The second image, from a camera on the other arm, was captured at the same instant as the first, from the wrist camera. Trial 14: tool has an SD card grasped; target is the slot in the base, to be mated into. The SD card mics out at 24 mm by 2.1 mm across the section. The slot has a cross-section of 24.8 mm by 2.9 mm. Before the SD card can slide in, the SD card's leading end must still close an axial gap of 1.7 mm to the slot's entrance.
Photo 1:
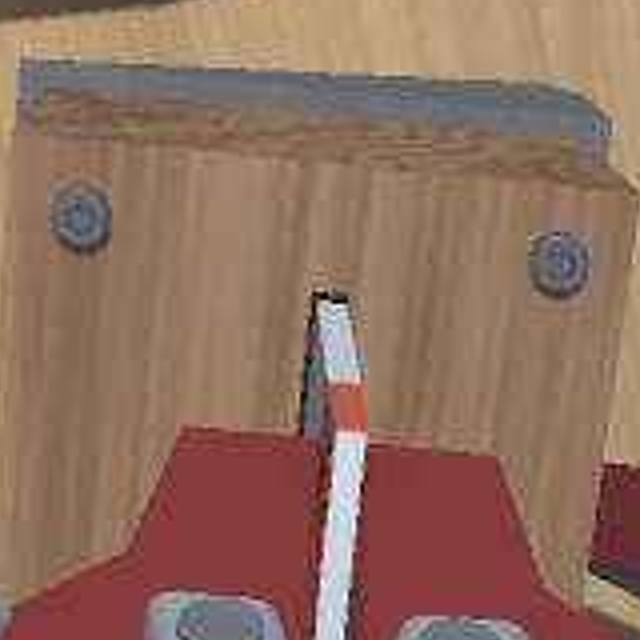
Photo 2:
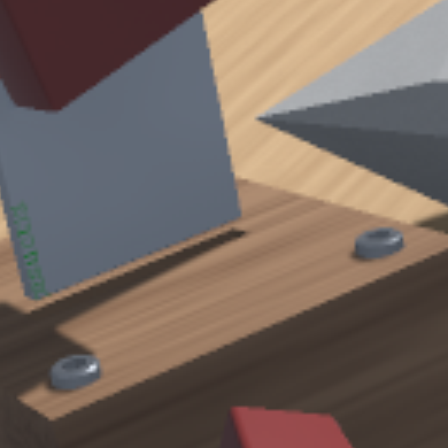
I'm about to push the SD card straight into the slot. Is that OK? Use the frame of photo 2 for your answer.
Yes. It's lined up and straight, so guide it straight in.
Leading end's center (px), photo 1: (315, 457)
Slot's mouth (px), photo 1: (313, 452)
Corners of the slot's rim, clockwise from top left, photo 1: (311, 291), (350, 295), (316, 606), (278, 603)
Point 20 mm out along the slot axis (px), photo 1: (324, 543)
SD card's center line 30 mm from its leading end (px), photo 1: (329, 608)
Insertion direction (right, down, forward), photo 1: [-0.07, -0.26, 0.96]
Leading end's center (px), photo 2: (135, 257)
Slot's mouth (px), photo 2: (137, 273)
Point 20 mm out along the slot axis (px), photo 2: (95, 79)
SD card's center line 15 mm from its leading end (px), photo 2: (103, 112)
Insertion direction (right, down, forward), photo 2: [0.25, 0.91, 0.34]
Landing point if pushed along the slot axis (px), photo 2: (139, 272)
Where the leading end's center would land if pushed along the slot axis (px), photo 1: (314, 451)
